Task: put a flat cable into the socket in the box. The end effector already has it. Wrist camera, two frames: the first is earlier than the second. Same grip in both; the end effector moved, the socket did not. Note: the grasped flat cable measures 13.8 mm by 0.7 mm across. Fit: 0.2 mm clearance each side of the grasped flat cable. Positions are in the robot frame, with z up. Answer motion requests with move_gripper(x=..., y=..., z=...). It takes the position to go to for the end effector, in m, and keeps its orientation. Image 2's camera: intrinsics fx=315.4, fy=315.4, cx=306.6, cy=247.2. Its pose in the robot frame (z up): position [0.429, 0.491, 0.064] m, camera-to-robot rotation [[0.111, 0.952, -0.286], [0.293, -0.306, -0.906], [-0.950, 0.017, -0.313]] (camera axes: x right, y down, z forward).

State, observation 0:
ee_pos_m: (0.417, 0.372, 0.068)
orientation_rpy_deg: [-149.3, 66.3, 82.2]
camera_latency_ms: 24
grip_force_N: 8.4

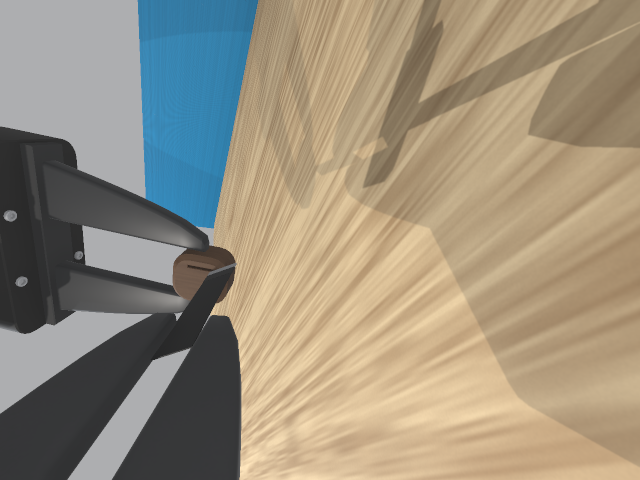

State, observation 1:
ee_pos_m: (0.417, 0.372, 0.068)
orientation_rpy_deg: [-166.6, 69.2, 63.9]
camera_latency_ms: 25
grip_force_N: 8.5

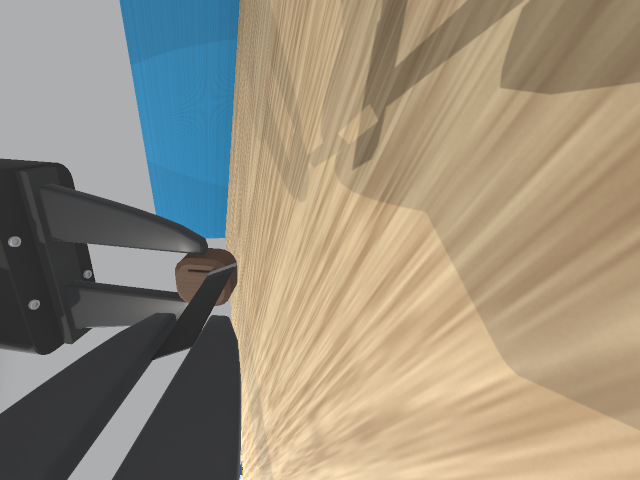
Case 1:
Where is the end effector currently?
(0.417, 0.372, 0.068)
